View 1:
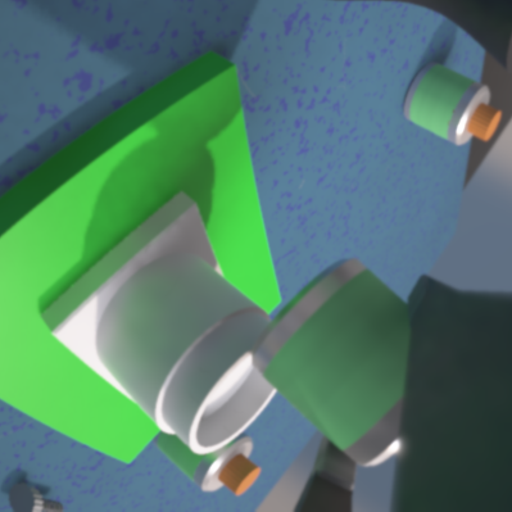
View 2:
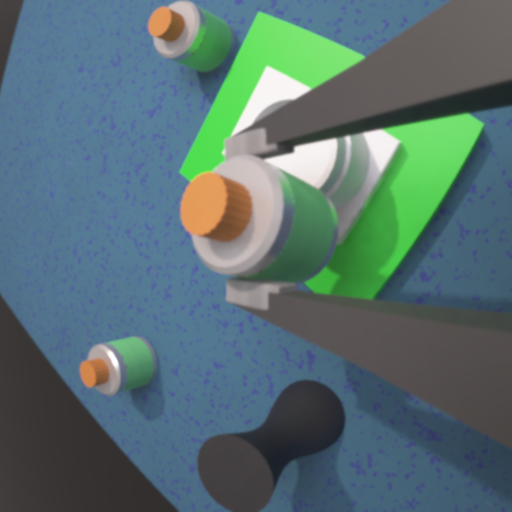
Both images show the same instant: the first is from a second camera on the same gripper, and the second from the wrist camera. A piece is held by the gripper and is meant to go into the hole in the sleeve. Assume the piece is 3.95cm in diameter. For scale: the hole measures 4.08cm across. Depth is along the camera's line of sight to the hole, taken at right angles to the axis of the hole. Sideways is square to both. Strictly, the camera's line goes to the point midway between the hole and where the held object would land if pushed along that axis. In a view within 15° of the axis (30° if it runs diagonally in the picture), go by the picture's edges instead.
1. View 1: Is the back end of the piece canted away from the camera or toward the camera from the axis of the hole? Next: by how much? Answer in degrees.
11° away

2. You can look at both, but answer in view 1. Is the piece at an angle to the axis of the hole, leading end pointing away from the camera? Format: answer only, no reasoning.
No

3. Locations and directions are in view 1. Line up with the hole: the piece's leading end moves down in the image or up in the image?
Down

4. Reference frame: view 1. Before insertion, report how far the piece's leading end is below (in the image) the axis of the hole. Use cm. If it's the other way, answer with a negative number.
-2.96

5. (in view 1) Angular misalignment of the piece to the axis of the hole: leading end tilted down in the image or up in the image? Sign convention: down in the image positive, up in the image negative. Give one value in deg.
-7

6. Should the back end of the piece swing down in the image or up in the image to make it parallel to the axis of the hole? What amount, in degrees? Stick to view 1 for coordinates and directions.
7° up
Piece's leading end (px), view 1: (300, 307)
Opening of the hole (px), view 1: (244, 396)
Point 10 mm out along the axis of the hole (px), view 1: (270, 417)
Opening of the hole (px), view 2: (285, 147)
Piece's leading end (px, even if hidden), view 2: (296, 234)
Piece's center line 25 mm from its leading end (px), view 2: (257, 221)
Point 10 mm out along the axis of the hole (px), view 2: (273, 143)
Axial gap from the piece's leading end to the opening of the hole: 0.42 cm
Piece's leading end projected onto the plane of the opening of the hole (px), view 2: (300, 234)
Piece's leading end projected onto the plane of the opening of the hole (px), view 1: (288, 298)

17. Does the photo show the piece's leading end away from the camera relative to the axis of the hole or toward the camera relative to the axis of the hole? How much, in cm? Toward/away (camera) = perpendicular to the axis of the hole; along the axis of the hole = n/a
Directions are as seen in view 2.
1.27 cm toward

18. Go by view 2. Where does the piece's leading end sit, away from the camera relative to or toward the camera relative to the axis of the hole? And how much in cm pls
1.27 cm toward
